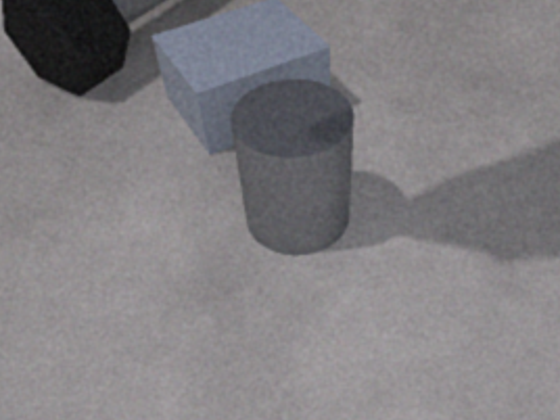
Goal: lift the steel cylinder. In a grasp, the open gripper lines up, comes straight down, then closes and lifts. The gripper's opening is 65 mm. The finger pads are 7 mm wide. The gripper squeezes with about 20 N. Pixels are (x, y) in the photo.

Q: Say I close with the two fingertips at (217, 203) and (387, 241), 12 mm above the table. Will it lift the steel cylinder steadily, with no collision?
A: Yes.
